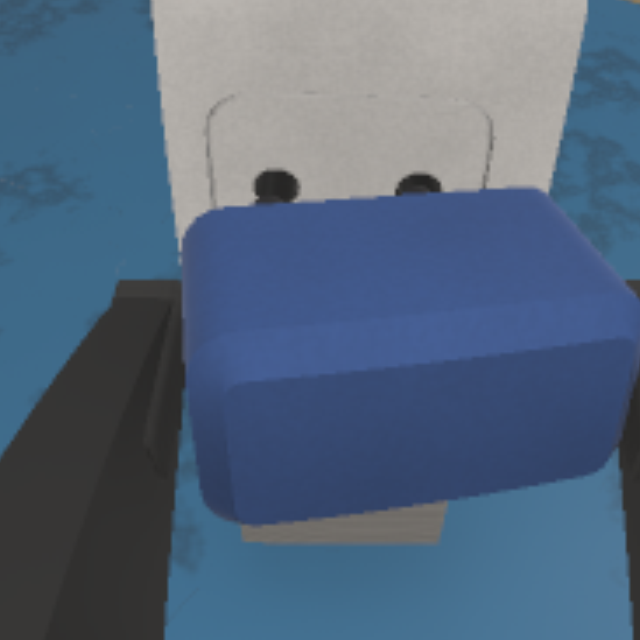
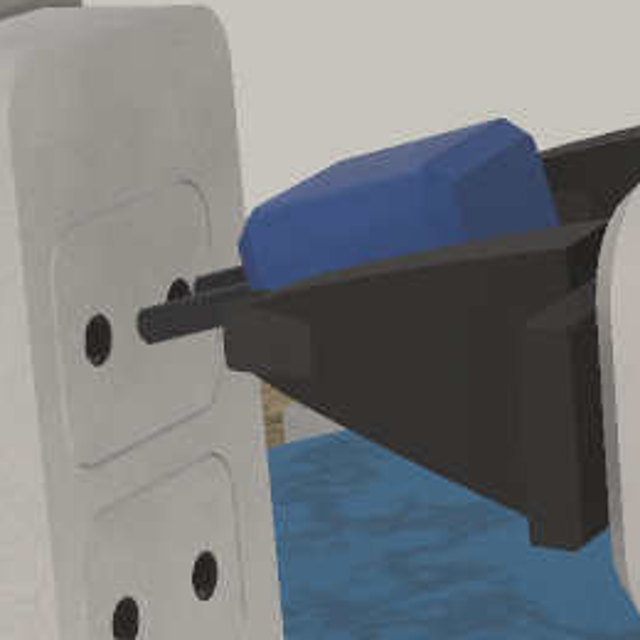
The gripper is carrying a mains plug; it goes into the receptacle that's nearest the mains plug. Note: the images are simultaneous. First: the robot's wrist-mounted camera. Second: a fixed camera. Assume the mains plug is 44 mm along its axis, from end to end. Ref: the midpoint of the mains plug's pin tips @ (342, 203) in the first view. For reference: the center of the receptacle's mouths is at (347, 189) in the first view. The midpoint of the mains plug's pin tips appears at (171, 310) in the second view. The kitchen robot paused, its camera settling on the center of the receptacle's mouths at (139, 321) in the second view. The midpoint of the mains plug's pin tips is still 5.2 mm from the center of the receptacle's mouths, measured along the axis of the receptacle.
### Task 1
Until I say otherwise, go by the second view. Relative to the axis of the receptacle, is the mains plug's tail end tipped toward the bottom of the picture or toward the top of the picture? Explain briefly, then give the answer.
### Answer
Tip at (171, 310)
30 mm back along its center line: (399, 252)
If it were straight, that would be at (393, 319)
The difference has a component of 67.3 px toward the top of the picture
At about 8.61 px/mm, that's 67.3 / 8.61 = 7.8 mm
Its tail end leans asin(7.8 / 30) = 15° that way, so its tip points toward the bottom of the picture
Answer: up
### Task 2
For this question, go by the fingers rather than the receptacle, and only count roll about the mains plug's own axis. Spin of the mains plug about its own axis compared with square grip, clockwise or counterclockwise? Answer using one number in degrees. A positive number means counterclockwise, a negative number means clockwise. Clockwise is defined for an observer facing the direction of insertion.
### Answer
-2
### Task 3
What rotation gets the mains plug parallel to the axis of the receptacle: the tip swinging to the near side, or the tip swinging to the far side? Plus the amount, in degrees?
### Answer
far side, 7°
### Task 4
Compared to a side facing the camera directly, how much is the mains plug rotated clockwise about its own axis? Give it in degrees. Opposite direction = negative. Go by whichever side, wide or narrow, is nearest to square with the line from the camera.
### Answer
-7
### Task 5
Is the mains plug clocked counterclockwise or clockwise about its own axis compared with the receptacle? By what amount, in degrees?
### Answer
0°
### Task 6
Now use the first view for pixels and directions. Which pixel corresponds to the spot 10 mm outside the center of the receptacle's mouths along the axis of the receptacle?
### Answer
(347, 239)
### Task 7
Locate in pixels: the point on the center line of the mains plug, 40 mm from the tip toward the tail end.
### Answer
(423, 404)
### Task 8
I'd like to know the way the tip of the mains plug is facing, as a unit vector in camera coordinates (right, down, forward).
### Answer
[-0.23, -0.44, 0.87]
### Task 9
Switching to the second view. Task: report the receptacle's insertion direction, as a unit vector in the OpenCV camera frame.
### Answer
[-0.85, 0.01, 0.53]
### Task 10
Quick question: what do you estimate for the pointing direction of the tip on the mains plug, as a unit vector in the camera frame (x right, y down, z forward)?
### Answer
[-0.89, 0.26, 0.39]
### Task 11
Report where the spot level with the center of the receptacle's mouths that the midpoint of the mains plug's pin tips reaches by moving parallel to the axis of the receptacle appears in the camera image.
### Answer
(135, 309)
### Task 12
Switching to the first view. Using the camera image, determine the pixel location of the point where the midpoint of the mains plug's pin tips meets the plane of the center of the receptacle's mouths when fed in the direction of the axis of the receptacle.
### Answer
(342, 179)
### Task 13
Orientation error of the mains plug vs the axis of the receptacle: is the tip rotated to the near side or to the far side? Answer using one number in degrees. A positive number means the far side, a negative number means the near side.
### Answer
13
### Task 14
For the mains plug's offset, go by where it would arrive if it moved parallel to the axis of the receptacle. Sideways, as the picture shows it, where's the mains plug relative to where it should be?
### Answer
Too far left
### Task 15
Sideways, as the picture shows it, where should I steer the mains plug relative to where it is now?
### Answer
Further right
